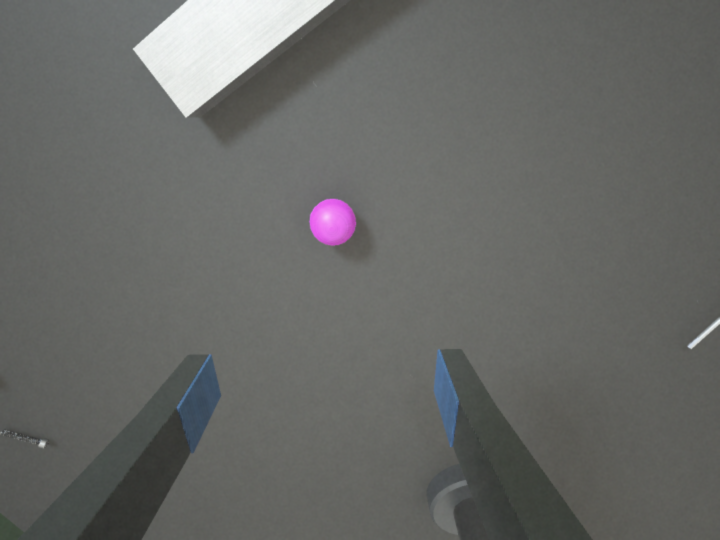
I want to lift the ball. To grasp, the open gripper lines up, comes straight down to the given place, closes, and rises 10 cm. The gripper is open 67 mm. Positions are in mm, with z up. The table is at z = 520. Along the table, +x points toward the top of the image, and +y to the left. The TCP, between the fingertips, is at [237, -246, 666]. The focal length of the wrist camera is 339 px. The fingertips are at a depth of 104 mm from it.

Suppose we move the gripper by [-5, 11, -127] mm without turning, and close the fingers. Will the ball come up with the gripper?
No

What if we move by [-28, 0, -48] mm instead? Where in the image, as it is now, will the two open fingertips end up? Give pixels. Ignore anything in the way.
[264, 352] and [407, 349]
